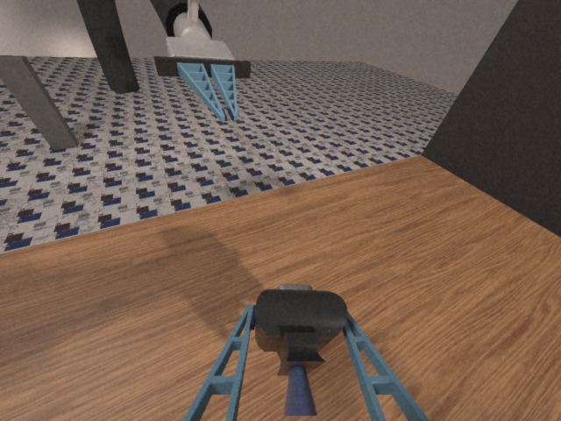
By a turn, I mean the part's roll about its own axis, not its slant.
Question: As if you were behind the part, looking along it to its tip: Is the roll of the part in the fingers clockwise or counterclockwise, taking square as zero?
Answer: clockwise
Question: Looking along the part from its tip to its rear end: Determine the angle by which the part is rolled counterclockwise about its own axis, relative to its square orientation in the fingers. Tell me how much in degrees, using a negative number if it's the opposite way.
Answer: +6
